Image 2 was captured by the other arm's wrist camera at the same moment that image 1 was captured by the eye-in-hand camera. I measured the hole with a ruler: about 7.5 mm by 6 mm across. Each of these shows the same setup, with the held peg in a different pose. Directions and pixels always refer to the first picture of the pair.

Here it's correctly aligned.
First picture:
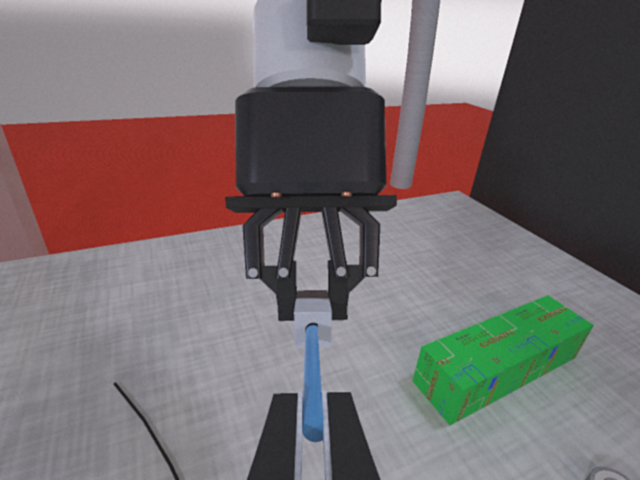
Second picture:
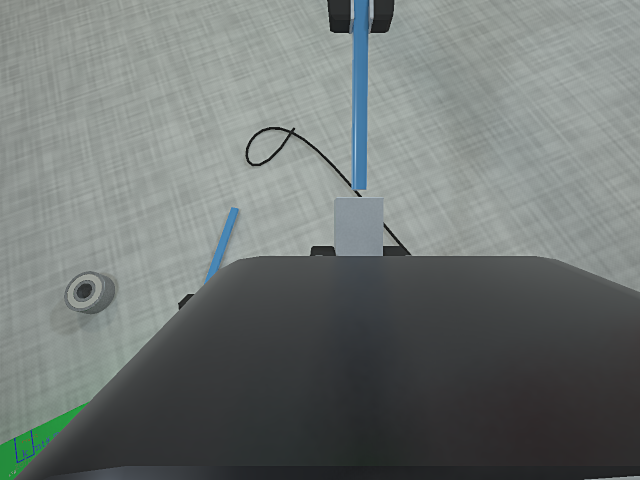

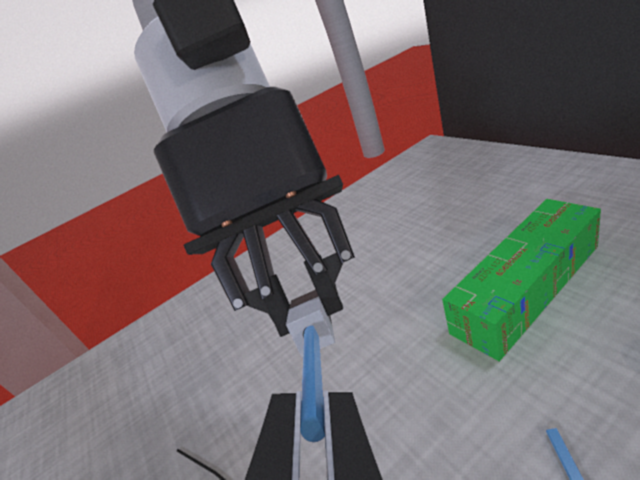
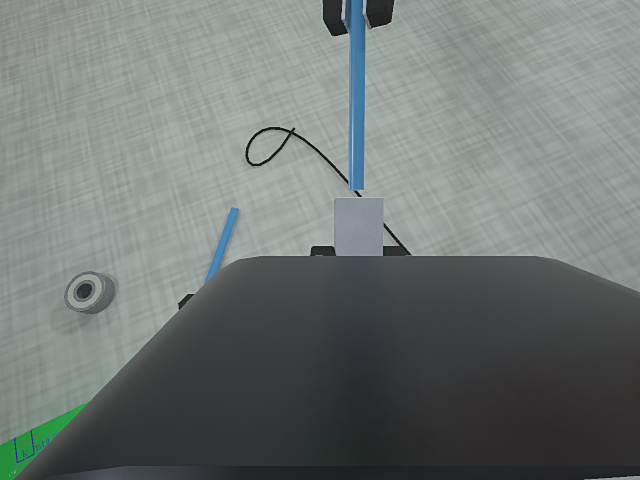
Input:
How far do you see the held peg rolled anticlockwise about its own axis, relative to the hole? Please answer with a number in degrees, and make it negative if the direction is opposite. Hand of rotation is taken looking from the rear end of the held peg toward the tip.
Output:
2
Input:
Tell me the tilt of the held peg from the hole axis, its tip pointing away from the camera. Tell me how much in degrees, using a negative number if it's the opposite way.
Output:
0
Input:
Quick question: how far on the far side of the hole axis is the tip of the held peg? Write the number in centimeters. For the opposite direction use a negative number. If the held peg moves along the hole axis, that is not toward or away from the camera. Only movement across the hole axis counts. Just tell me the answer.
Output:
-0.2
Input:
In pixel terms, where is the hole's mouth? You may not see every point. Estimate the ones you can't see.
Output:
[310, 334]
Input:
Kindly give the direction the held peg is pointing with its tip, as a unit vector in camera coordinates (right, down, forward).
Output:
[-0.02, -0.09, 1.00]

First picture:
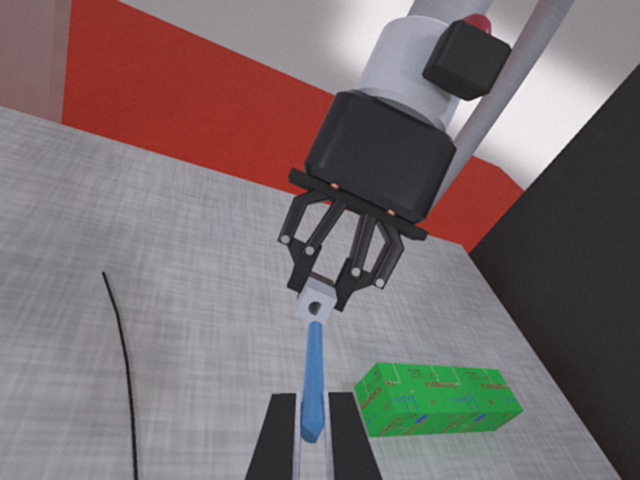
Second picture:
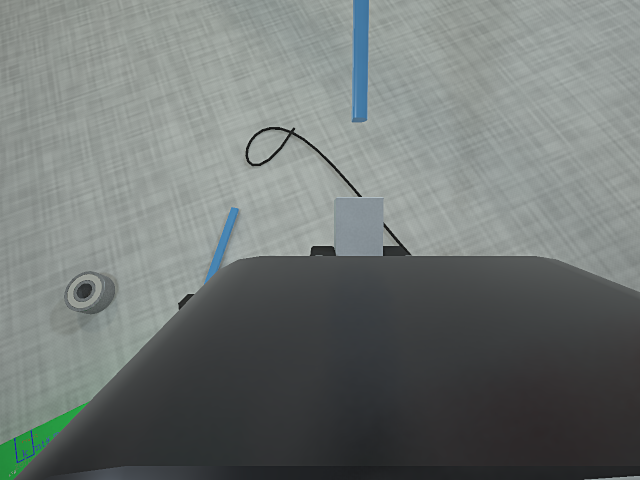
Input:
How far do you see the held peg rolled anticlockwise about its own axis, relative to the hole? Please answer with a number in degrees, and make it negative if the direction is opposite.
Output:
0
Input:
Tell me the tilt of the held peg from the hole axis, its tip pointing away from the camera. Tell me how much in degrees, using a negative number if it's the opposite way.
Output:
0
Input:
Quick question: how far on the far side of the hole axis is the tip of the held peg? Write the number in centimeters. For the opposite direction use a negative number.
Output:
0.0
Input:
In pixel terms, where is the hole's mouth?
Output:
[315, 308]
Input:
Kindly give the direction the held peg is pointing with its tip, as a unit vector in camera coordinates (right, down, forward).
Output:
[0.00, -0.12, 0.99]
